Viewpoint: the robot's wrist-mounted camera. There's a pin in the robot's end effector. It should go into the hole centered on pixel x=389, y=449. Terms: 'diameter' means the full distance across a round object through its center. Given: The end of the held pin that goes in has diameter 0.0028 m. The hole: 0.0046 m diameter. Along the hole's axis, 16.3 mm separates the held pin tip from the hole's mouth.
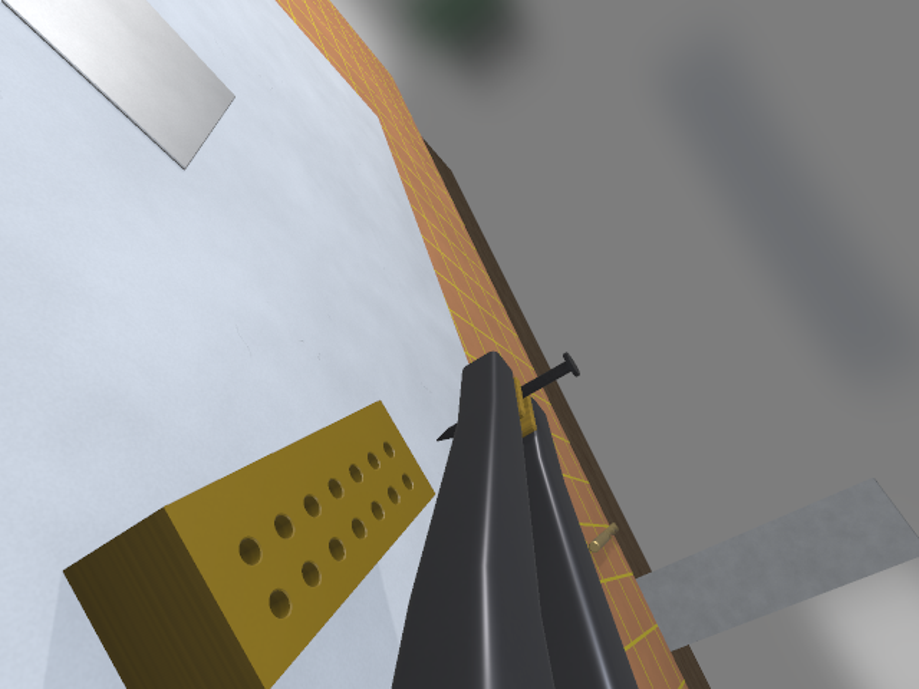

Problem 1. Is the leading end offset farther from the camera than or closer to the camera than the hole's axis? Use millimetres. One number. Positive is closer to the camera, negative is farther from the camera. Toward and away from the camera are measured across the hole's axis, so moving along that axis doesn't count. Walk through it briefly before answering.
Leading end at [436, 440], hole at [389, 449]
Gap along the axis ≈ 16.3 mm
Pushed straight in, it lands at [385, 469]
Its miss has a component of 12.7 px closer to the camera
Scale that way ≈ 1.84 px/mm
Offset = 12.7 / 1.84 = 6.9 mm
=> 6.9

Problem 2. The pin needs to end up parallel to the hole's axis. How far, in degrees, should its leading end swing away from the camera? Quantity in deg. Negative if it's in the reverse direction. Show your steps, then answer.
Leading end at [436, 440]
30 mm back along its center line: [540, 382]
If it were straight, that would be at [540, 382]
The difference has a component of 0.0 px farther from the camera
At about 0.83 px/mm, that's 0.0 / 0.83 = 0.0 mm
Its tail end leans asin(0.0 / 30) = 0° that way
=> 0

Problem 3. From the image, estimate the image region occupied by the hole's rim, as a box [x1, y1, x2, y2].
[383, 442, 394, 457]

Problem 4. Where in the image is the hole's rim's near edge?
[385, 451]

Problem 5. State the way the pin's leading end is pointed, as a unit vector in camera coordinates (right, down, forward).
[-0.82, 0.50, 0.28]
